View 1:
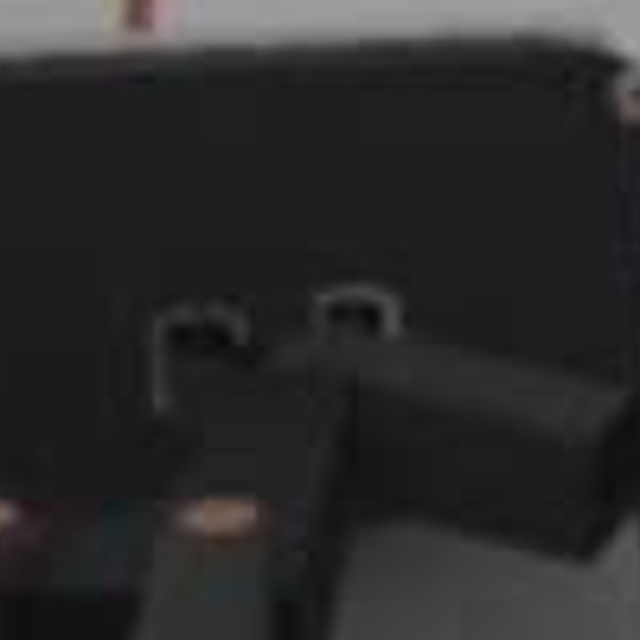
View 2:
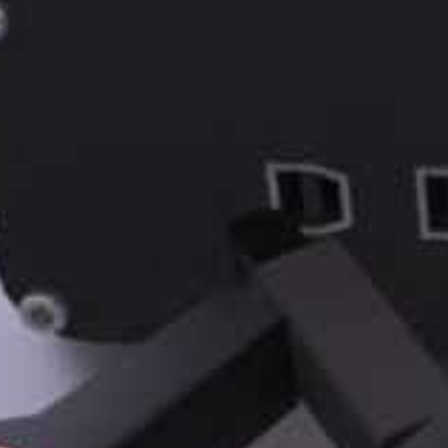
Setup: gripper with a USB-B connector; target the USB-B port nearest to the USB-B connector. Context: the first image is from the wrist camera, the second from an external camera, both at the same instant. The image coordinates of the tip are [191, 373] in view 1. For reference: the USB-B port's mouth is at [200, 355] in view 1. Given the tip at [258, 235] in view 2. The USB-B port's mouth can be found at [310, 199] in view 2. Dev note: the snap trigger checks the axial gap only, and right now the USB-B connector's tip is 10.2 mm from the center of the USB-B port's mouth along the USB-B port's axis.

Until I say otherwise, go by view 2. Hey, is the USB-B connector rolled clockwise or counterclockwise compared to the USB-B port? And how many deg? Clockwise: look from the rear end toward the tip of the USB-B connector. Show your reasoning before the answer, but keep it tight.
Across its tip, its midline runs from [229, 246] to [286, 225]
Matched to the USB-B port, that would run from [229, 245] to [286, 225]
So it's rolled about 1° counterclockwise
So: 1 degree counterclockwise
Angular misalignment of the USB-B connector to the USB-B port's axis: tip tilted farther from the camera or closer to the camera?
Farther
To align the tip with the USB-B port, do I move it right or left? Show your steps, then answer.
Tip at [258, 235], USB-B port at [310, 199]
Gap along the axis ≈ 10.2 mm
Pushed straight in, it lands at [274, 184]
Its miss has a component of 38.7 px left
Scale that way ≈ 8.31 px/mm
Offset = 38.7 / 8.31 = 4.7 mm
So: Right
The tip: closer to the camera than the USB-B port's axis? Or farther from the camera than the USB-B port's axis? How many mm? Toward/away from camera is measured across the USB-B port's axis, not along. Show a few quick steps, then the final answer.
View 2: tip at [258, 235], USB-B port at [310, 199]
View 1: tip at [191, 373], USB-B port at [200, 355]
Let g be the gap along the axis, d the offset away from view 2's camera, and s the offset to the right in view 2
s ≈ -4.7 mm
In view 2 it looks 5.8 mm out along the axis: 0.62 g + 0.79 d + 0.01 s = 5.8
In view 1 it looks 1.8 mm across the axis (down is positive): 0.87 d - 0.49 s = 1.8
Solving: g = 10.2 mm, d = -0.6 mm
So: 0.6 mm closer
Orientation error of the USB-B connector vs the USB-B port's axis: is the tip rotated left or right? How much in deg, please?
33 degrees left
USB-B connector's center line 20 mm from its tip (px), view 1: [366, 417]
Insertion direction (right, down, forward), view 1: [-0.49, -0.19, 0.85]
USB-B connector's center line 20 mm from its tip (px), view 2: [329, 331]
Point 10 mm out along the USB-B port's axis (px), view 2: [295, 250]
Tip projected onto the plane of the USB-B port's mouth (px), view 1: [161, 342]
